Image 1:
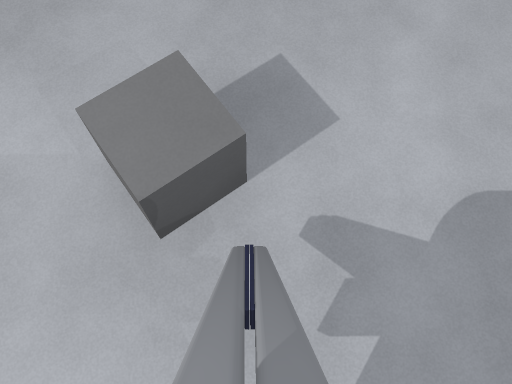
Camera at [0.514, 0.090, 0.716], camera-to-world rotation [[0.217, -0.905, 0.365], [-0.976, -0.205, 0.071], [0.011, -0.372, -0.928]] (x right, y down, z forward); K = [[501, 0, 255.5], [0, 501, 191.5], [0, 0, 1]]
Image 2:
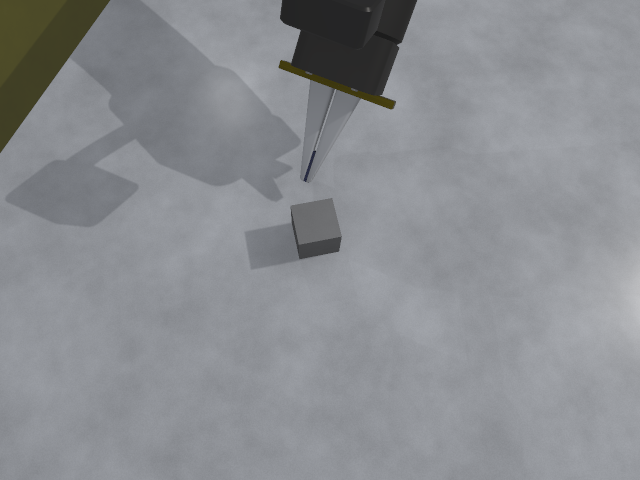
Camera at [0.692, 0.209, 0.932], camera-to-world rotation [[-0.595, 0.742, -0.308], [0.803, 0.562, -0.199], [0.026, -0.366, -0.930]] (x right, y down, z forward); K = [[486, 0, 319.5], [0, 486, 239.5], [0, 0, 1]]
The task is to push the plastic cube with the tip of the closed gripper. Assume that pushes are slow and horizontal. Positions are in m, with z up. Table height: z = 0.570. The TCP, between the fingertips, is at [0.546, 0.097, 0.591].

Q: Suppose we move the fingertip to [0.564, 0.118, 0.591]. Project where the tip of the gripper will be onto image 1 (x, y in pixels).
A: [190, 172]

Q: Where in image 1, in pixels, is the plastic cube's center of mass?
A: [169, 148]

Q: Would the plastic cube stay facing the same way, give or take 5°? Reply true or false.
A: true
